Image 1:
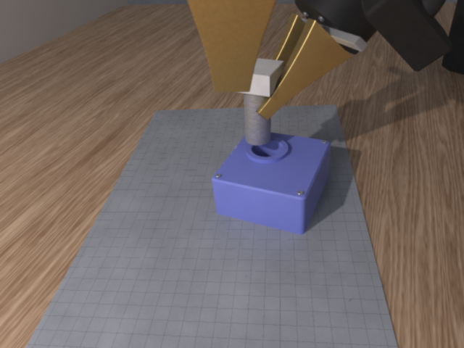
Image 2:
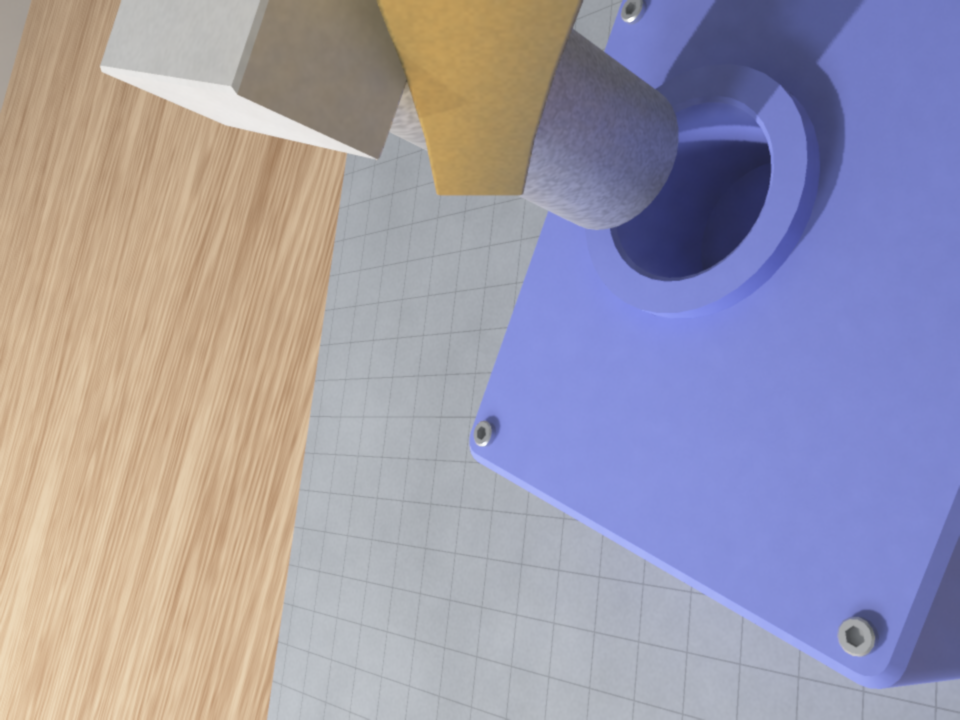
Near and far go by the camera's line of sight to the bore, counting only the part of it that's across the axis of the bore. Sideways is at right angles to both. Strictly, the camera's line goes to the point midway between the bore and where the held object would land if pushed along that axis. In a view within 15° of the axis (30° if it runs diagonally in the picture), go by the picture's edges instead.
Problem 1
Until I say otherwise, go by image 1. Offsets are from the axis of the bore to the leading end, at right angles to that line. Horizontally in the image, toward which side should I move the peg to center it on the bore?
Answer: The right.

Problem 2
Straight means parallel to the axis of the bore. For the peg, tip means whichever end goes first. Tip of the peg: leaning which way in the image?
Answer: Left

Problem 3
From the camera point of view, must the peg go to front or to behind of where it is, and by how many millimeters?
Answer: To front, 4 mm

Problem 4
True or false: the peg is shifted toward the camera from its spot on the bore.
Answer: False

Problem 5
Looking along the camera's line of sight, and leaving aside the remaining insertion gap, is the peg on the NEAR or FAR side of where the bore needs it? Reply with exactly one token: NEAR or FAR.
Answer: FAR
